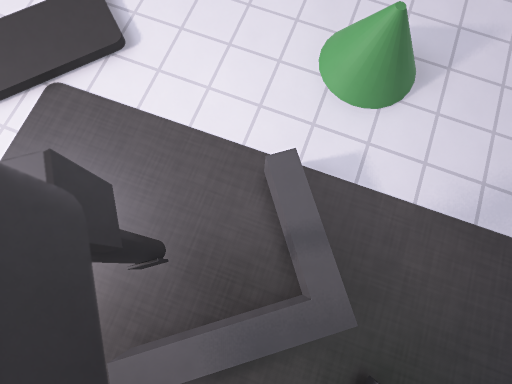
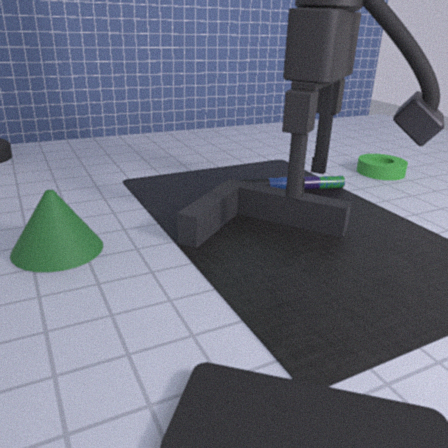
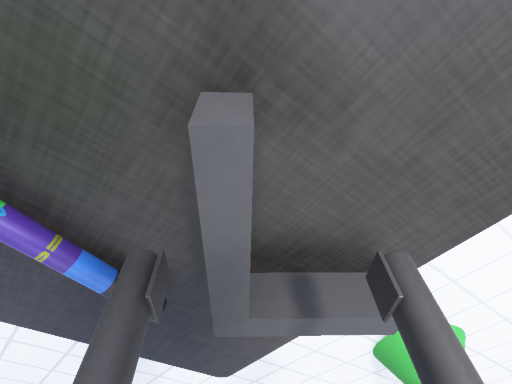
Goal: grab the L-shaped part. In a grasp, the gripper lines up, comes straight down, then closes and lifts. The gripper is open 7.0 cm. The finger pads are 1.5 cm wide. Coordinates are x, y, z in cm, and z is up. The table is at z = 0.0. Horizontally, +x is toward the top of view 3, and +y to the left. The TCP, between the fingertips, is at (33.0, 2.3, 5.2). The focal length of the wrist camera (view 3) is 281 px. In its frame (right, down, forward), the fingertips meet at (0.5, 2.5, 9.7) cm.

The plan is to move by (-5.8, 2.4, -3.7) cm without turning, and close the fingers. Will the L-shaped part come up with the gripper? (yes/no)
yes
